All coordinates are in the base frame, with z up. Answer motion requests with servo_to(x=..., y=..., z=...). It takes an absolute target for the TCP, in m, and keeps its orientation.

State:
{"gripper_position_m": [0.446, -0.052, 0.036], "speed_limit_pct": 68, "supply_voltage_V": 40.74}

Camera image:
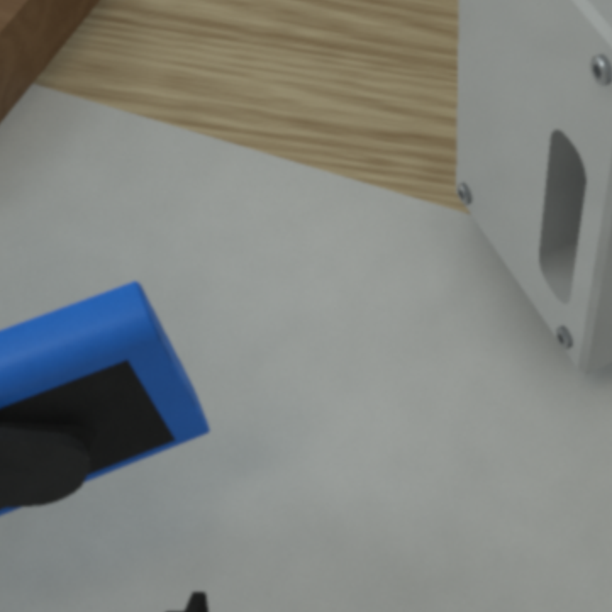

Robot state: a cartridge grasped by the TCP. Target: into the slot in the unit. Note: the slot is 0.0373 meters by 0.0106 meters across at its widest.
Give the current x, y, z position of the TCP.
[0.446, -0.052, 0.036]
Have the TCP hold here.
servo_to(x=0.446, y=-0.052, z=0.036)
